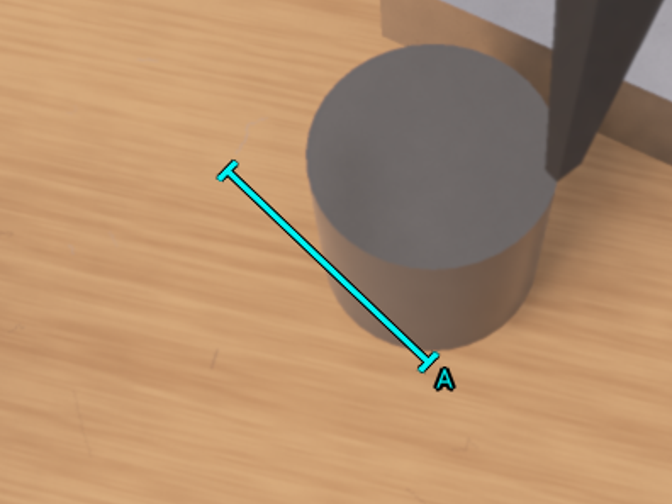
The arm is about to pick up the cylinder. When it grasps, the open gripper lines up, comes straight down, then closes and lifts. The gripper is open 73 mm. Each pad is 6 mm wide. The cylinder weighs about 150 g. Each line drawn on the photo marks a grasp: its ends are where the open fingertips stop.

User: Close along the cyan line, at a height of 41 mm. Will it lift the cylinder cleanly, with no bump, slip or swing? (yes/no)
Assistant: no
